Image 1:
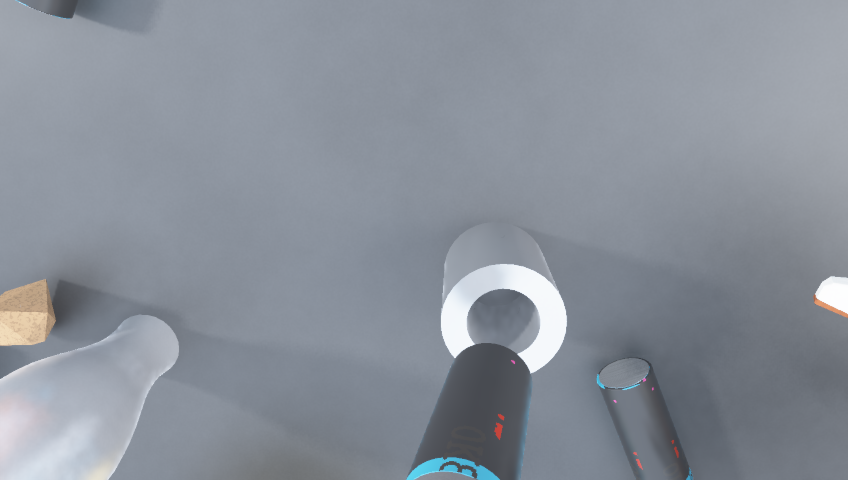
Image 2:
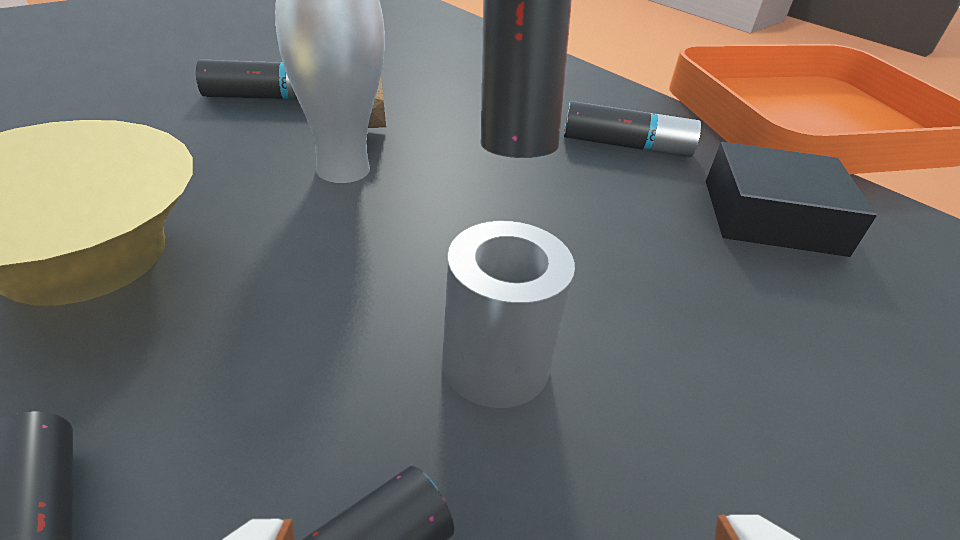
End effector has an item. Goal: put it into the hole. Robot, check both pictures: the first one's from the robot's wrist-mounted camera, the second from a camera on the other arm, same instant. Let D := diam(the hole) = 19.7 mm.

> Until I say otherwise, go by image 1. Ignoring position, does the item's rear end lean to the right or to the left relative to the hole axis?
Left
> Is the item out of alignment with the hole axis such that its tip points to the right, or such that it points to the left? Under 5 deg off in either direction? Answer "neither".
Right
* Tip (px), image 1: (490,380)
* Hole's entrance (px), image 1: (503,323)
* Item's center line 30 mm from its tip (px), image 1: (468,465)
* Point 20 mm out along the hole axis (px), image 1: (509,358)
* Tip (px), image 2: (519,145)
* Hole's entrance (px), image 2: (511,258)
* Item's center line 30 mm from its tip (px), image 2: (526,6)
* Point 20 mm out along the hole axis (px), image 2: (521,194)
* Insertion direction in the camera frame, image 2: [-0.08, 0.76, 0.65]
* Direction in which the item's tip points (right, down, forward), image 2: [-0.02, 0.86, 0.51]
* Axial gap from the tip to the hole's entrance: 30 mm
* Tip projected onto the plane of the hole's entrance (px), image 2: (505,247)
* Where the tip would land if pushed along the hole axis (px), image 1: (484,322)
